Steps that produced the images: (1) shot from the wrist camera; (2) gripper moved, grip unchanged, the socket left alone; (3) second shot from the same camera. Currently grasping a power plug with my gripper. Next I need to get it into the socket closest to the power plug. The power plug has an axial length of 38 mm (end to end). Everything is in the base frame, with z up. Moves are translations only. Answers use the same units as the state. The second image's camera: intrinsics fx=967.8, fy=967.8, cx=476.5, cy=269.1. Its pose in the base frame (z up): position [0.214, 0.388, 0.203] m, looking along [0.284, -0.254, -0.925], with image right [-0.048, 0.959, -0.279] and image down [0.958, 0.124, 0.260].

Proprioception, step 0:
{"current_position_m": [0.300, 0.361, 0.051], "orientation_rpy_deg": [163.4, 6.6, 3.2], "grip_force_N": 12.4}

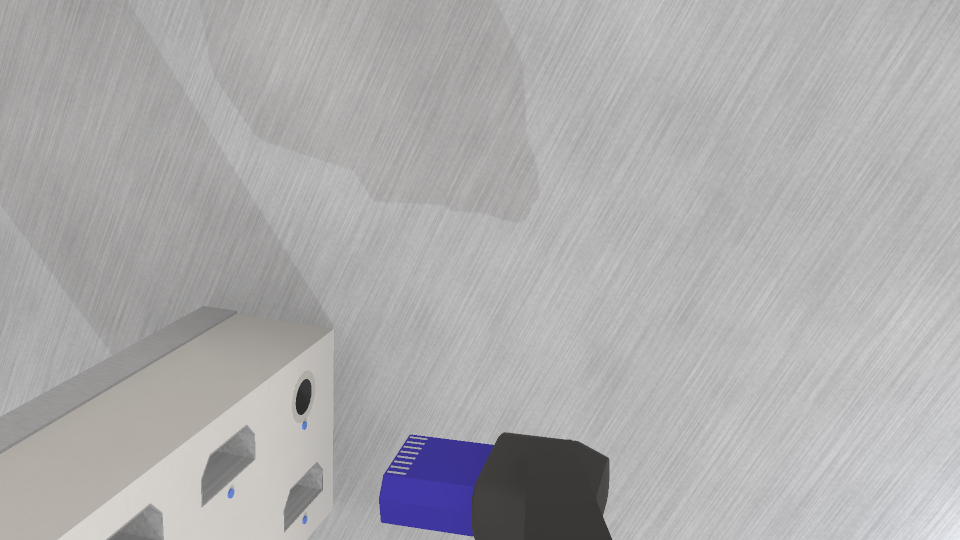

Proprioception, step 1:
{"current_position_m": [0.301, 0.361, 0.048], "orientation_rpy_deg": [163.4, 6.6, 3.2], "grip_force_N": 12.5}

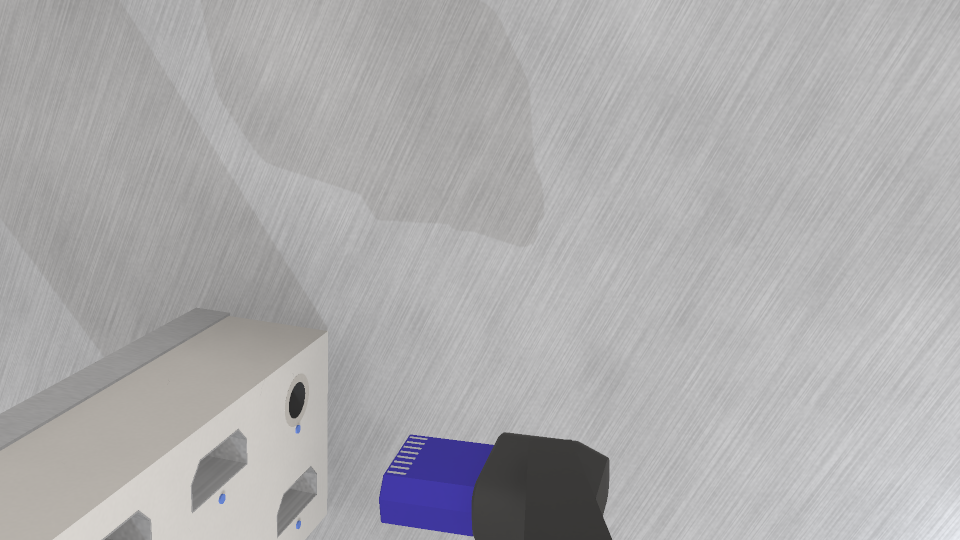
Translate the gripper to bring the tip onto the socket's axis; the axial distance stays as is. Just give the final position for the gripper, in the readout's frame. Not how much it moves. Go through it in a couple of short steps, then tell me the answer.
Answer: Now at [0.301, 0.361, 0.048]
Move by [0.005, 0.000, 0.001]
x: 0.301 + 0.005 = 0.306
y: 0.361 + 0.000 = 0.361
z: 0.048 + 0.001 = 0.049
So: [0.306, 0.361, 0.049]
